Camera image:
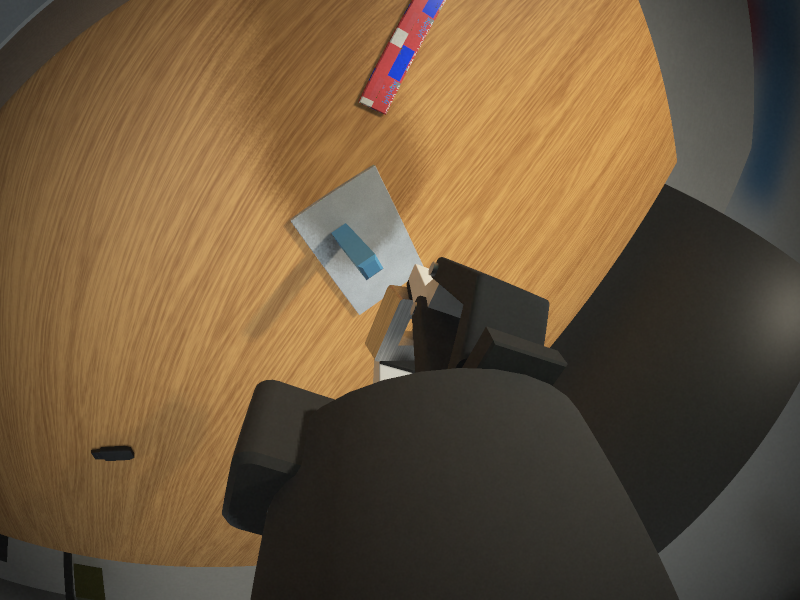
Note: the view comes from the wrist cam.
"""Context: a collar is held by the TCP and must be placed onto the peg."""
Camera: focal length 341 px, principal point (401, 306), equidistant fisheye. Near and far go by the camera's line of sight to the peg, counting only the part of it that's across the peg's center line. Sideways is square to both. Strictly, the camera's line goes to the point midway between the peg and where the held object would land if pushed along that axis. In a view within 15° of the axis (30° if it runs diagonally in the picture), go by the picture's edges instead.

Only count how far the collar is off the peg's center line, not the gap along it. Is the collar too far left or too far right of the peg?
left

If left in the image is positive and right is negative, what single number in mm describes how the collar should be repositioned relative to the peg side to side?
-3.2 mm
